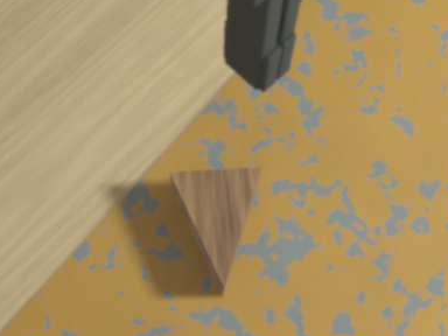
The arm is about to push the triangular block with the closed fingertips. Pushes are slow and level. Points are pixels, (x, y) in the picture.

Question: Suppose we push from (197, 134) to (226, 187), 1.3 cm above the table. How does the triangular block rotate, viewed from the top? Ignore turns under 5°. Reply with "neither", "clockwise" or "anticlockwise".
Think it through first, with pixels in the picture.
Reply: In the picture, it goes mostly down.
The center of mass is at (218, 214).
The push's line passes right of the center of mass.
Pushing down, right of the center of mass, turns it clockwise.
Answer: clockwise
